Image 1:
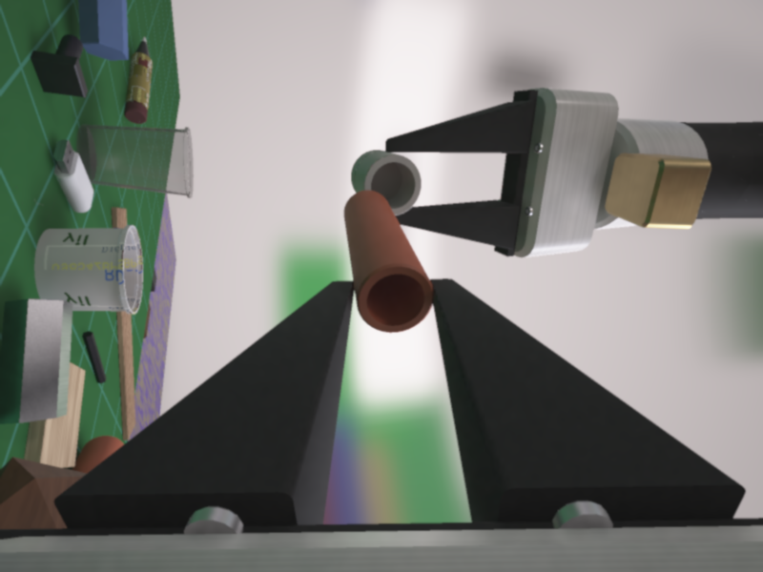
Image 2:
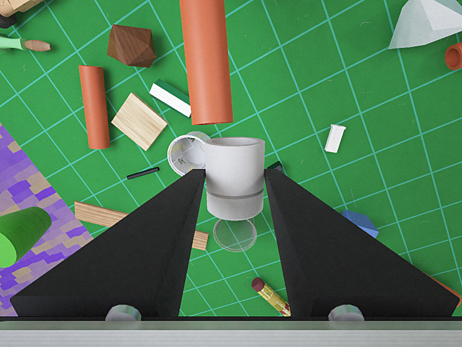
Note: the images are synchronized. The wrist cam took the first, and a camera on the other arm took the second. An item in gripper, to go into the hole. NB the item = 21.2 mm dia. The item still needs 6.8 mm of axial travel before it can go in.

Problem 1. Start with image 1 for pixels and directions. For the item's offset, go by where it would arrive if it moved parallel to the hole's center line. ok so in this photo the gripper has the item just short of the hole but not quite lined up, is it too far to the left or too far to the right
too far to the left
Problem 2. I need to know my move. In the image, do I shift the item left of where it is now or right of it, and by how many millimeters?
Right of it, 14.3 mm
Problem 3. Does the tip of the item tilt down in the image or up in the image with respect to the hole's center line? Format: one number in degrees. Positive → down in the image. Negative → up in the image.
-3.7
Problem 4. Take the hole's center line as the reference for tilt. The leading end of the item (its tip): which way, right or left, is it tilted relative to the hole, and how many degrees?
Right, 7.4°
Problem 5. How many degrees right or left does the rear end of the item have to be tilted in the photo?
7.4° right.
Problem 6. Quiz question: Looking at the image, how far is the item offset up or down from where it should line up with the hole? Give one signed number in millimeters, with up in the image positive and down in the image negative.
-10.7 mm
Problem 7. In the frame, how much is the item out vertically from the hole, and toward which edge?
10.7 mm, toward the bottom edge
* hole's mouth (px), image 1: [393, 186]
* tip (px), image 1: [367, 213]
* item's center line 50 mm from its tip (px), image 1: [380, 254]
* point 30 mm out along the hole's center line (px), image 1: [414, 197]
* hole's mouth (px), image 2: [234, 140]
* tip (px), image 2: [212, 123]
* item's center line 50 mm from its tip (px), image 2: [203, 18]
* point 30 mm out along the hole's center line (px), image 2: [233, 71]
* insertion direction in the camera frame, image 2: [0.01, 0.96, 0.28]
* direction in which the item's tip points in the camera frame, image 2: [0.08, 0.98, 0.16]
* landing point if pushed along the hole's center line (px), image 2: [213, 136]
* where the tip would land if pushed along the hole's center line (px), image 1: [363, 210]
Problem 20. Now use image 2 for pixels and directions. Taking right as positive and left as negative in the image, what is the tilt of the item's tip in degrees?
3.5°
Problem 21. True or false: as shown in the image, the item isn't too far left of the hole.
False
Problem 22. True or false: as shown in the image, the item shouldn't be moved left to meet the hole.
True
